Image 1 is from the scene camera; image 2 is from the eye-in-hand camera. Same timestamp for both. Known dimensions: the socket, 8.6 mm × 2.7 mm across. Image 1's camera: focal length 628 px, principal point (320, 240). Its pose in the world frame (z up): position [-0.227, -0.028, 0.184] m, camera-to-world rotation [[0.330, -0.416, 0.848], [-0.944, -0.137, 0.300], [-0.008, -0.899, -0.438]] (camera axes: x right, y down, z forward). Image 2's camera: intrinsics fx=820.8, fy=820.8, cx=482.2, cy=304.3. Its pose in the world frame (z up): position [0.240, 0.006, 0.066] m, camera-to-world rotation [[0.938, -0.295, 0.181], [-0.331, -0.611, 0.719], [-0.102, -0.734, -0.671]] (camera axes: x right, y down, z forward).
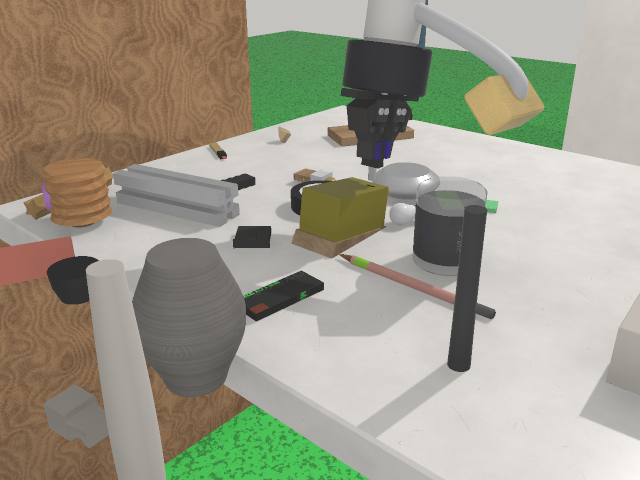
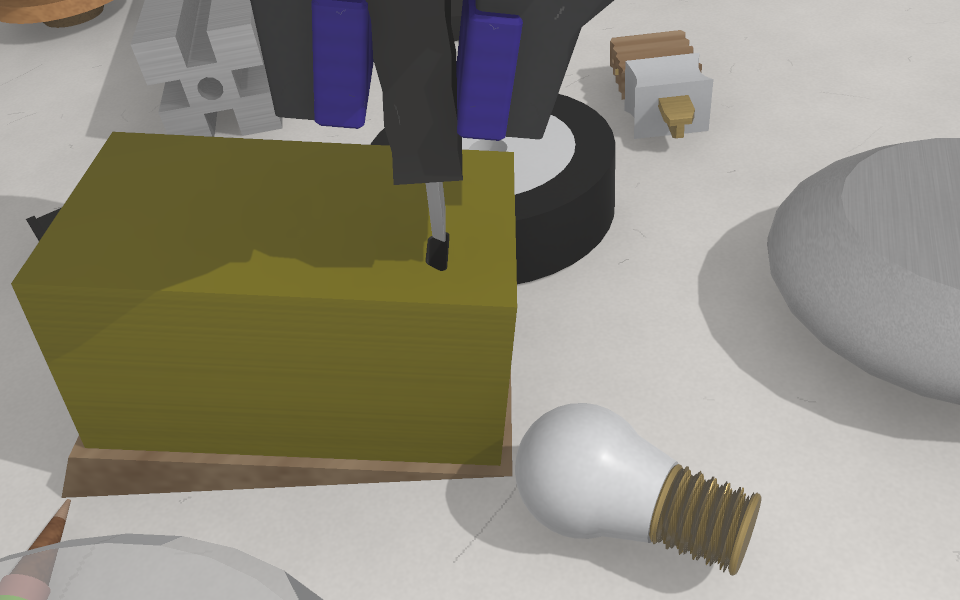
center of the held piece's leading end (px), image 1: (371, 180)
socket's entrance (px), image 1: (370, 185)
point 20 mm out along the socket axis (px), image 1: (373, 162)
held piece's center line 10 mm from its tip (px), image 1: (371, 169)
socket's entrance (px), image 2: (437, 250)
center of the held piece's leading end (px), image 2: (439, 225)
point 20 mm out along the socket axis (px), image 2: (439, 129)
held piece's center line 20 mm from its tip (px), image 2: (423, 98)
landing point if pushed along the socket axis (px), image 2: (438, 251)
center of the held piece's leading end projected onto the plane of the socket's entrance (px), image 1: (370, 185)
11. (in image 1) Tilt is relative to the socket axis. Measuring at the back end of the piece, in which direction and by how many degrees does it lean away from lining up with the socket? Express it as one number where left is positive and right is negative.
+3°
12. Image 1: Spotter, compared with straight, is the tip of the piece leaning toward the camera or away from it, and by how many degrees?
Away from the camera, 6°
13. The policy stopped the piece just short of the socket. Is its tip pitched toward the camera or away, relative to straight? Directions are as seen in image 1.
Its tip is pitched away from the camera.
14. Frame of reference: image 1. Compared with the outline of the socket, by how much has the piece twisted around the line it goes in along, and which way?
Anticlockwise, 3°.
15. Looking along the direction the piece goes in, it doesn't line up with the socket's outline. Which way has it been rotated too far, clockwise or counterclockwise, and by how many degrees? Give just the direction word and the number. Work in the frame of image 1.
counterclockwise 3
